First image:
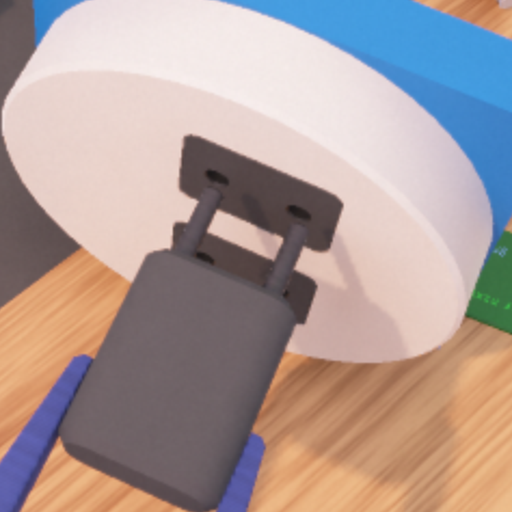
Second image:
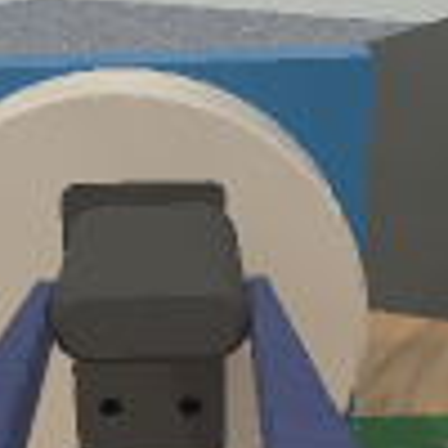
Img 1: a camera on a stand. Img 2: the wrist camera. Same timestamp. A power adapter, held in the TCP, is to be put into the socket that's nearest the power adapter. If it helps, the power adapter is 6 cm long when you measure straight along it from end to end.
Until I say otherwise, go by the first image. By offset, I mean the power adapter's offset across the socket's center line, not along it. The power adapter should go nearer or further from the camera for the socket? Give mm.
Further, 11 mm.
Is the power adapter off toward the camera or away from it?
toward
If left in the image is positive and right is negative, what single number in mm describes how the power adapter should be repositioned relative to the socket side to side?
+1 mm
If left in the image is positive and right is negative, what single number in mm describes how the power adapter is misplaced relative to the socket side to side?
-1 mm
